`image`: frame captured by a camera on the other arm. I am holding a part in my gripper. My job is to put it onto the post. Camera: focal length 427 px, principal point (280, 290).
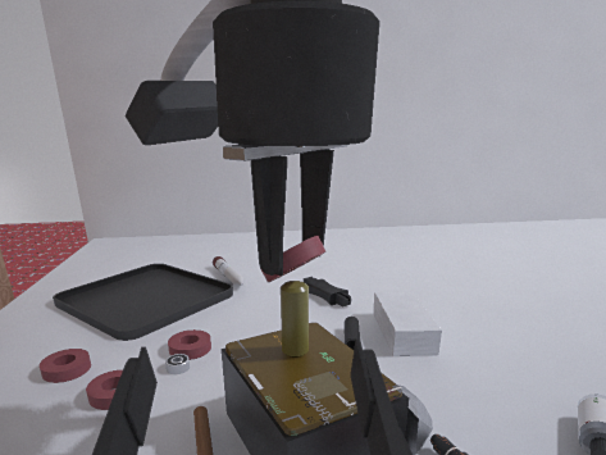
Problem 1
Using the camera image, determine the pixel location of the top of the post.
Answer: (294, 284)
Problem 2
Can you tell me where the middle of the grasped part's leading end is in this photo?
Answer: (297, 267)
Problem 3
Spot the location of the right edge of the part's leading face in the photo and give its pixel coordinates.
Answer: (326, 251)
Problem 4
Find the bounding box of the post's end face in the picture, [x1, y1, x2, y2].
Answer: [283, 280, 305, 288]
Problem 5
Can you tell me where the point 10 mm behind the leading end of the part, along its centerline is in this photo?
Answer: (289, 252)
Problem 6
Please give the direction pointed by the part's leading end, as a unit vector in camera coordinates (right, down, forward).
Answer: [0.47, 0.88, -0.01]
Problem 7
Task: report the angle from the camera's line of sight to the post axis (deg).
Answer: 69°
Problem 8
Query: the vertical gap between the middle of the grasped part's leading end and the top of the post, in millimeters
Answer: 11.3 mm
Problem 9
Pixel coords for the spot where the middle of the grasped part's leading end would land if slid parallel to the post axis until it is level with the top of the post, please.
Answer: (297, 285)
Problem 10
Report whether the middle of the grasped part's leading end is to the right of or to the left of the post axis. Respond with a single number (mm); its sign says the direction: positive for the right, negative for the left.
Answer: 1.8
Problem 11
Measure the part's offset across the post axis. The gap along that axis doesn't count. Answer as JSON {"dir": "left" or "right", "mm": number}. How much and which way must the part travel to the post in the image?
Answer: {"dir": "left", "mm": 1.8}
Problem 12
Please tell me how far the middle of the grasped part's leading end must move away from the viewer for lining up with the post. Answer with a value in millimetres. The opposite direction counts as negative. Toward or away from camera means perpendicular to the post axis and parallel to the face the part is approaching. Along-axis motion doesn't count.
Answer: 1.2
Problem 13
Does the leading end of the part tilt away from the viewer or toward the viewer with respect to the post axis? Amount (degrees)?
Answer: toward, 22°
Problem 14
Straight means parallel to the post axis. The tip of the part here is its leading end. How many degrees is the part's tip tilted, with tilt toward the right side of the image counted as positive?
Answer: 27°
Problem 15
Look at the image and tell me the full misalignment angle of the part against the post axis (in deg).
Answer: 34°
